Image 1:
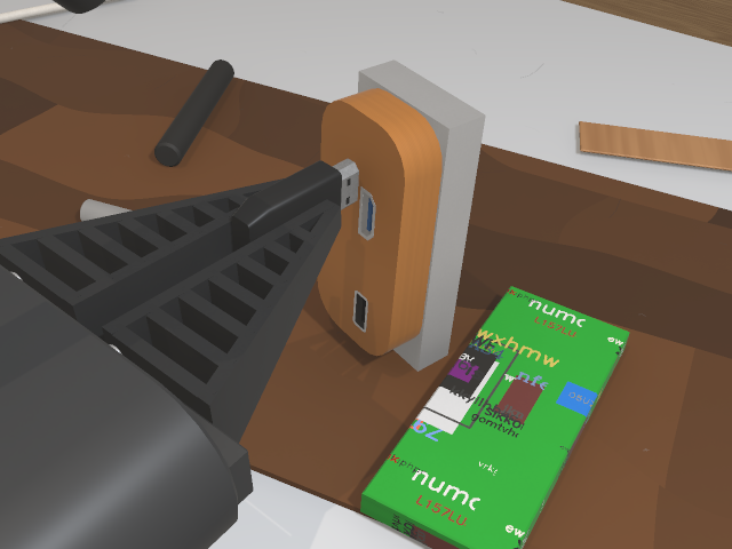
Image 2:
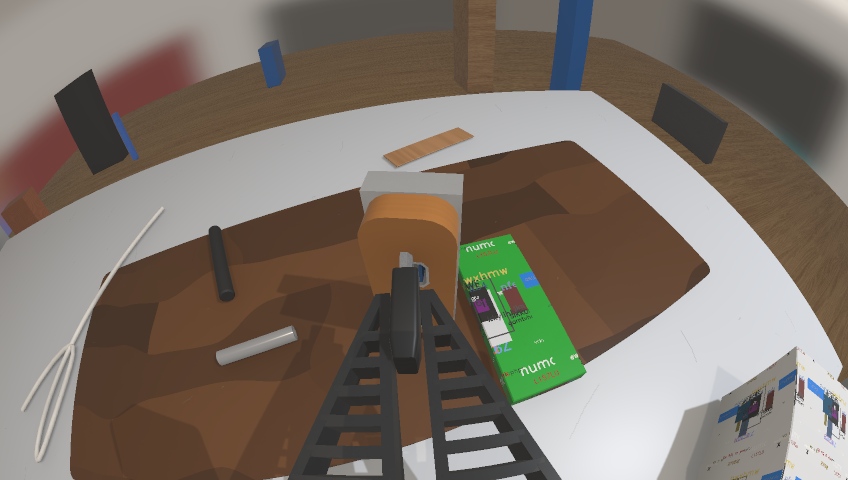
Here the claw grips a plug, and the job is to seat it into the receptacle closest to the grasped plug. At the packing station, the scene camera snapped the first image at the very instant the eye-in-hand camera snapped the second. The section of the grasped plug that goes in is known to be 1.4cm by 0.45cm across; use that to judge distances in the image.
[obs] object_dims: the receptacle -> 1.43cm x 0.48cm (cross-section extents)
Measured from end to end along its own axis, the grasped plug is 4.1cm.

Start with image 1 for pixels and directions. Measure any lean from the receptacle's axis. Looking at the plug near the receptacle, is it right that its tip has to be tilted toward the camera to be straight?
Yes

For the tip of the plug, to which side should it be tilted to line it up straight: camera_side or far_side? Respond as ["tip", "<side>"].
["tip", "camera_side"]

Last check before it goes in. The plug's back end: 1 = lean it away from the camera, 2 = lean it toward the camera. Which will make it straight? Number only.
1

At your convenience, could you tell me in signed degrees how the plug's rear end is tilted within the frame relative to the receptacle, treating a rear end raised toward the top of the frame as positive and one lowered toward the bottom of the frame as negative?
-6°

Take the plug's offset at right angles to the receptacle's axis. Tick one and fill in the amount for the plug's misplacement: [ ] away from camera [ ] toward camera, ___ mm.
Toward camera, 4 mm

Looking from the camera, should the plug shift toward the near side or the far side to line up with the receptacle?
Far side

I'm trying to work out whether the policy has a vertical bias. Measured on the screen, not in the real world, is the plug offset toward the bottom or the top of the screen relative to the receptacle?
Top

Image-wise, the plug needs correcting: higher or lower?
Lower

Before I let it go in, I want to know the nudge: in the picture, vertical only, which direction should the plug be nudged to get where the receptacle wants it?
Down
